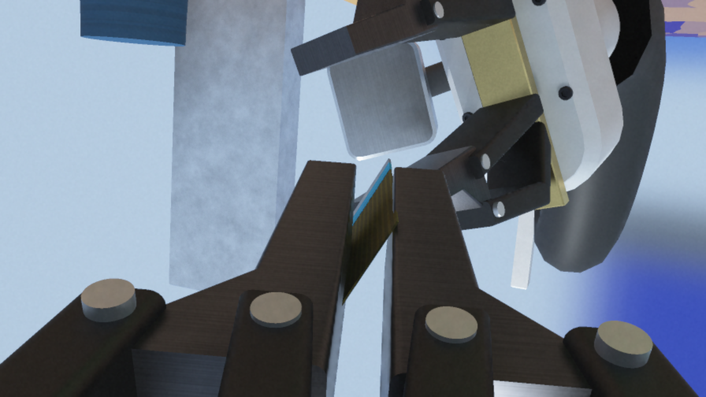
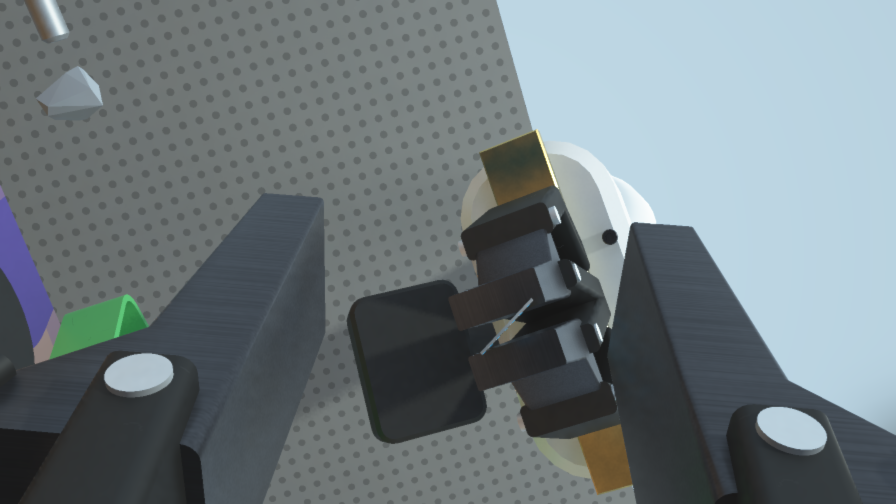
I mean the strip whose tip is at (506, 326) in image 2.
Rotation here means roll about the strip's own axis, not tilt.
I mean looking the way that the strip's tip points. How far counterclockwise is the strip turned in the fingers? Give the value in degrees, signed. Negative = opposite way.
-28

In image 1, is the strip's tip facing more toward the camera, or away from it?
Away

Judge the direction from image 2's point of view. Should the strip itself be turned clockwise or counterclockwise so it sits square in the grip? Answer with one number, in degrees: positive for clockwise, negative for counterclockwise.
28

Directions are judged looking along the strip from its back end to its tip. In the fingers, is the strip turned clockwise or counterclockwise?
Clockwise
